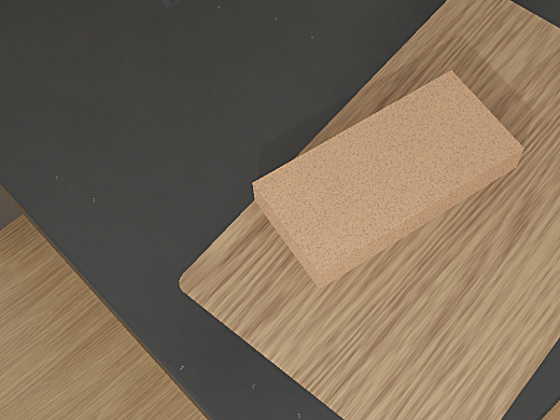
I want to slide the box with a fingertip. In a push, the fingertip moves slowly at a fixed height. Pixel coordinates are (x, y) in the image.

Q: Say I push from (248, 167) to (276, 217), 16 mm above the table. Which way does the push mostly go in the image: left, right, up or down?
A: down

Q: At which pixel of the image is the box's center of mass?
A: (388, 174)

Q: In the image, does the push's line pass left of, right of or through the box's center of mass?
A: Left of it

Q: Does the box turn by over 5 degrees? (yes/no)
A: yes
